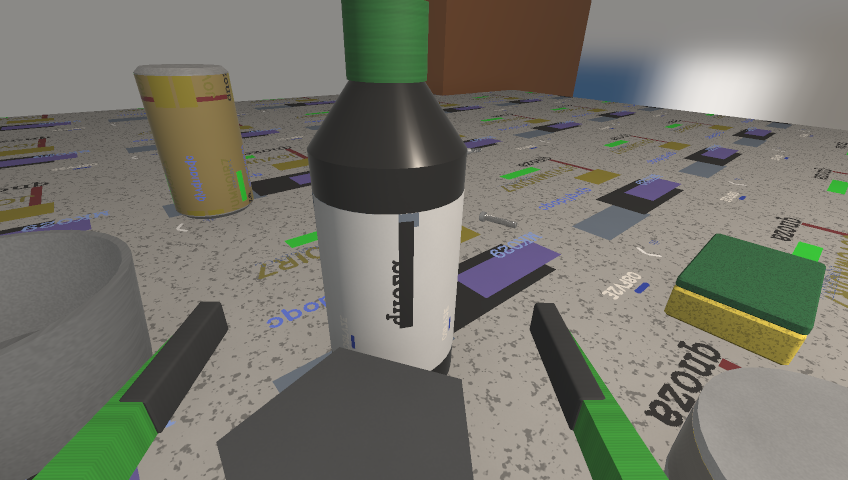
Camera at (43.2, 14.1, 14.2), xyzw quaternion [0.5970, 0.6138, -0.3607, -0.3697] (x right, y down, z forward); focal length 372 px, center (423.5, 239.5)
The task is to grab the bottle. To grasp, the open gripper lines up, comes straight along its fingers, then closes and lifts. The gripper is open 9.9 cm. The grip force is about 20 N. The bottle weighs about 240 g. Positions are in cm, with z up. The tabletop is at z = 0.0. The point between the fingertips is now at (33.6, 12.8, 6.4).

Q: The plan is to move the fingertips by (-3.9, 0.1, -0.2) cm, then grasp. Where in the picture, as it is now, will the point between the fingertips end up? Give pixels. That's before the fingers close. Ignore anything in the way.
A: (393, 260)

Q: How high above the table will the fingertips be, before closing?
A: 6.1 cm

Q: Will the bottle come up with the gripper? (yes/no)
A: yes
